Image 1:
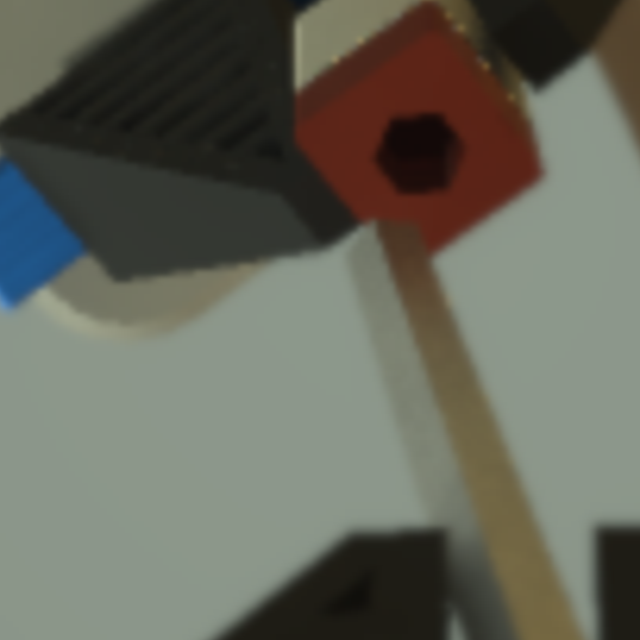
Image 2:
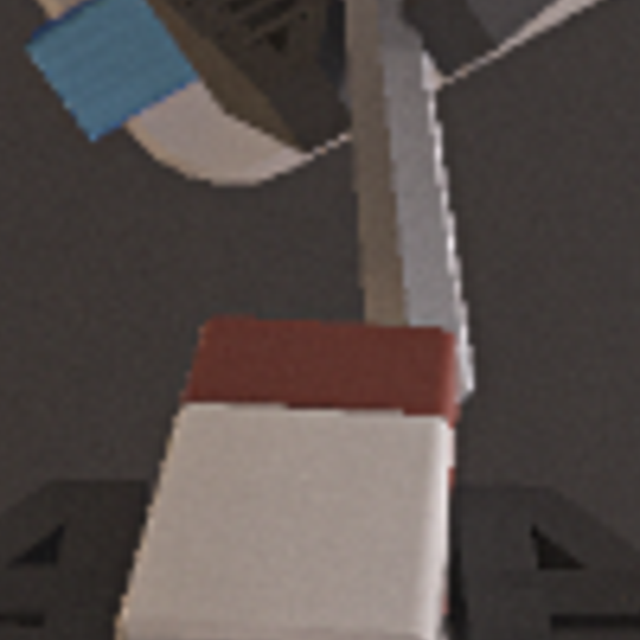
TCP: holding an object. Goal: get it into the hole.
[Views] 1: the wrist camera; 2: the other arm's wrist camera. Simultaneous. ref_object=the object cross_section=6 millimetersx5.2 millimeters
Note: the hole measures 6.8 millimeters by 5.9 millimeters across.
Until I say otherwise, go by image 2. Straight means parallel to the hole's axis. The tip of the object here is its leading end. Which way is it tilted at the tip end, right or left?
right
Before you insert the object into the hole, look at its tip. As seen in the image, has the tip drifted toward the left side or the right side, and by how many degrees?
The right side, 6 degrees
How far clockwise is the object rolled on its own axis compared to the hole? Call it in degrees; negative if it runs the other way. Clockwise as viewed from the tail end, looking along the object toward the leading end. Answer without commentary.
15
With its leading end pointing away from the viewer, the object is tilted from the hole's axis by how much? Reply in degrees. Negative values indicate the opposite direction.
-1
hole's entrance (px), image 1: (420, 154)
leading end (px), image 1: (388, 256)
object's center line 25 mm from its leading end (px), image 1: (438, 396)
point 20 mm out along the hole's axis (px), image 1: (433, 263)
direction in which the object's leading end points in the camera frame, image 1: [-0.13, -0.31, 0.94]
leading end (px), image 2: (421, 378)
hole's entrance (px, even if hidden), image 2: (328, 442)
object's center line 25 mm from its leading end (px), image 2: (401, 187)
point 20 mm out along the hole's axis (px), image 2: (358, 267)
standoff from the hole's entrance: 10 mm
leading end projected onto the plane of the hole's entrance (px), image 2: (411, 472)
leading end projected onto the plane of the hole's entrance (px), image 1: (384, 203)
